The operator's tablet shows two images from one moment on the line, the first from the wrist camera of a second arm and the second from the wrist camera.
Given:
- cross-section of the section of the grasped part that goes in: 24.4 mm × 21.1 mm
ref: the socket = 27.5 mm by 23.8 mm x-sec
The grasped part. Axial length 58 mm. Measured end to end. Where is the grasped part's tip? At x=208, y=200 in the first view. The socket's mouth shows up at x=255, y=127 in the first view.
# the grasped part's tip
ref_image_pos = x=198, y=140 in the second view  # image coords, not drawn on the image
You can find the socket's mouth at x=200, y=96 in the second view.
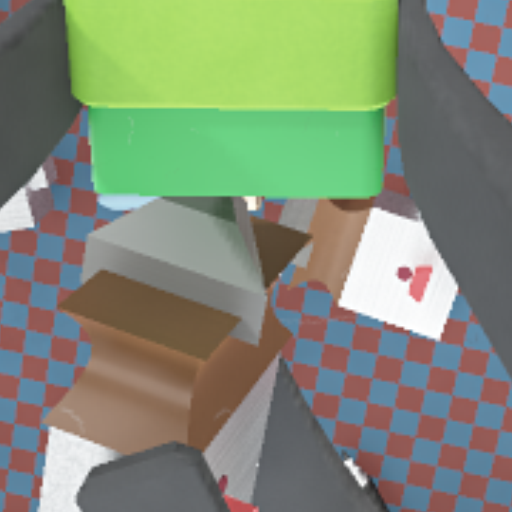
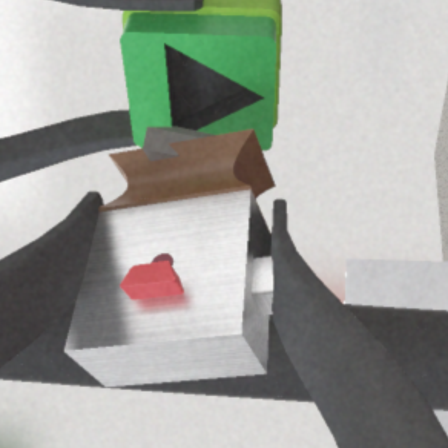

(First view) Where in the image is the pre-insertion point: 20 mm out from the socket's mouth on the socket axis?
x=259, y=269
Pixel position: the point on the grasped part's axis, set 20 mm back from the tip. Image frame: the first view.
x=184, y=336
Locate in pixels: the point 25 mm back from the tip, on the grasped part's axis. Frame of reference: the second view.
x=186, y=222
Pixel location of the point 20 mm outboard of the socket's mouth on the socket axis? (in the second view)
x=193, y=142
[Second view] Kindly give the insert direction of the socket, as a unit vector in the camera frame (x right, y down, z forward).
[0.00, -0.69, 0.72]
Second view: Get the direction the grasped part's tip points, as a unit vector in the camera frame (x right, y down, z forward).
[0.03, -0.82, 0.58]
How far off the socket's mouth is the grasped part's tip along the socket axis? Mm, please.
10.1 mm
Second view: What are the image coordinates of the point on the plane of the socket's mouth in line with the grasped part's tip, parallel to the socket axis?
x=201, y=117
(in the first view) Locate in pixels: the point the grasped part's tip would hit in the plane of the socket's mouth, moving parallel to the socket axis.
x=205, y=127
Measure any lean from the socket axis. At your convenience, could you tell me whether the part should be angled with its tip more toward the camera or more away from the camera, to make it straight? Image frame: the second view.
Away
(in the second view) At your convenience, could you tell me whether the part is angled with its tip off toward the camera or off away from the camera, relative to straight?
Toward
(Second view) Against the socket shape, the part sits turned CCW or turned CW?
CCW
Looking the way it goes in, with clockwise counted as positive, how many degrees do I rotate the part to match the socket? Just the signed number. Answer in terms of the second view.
+17
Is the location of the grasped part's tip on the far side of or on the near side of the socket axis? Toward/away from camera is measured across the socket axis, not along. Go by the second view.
far side
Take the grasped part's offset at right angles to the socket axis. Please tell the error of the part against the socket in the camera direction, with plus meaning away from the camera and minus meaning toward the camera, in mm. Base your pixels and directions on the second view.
+6.2 mm
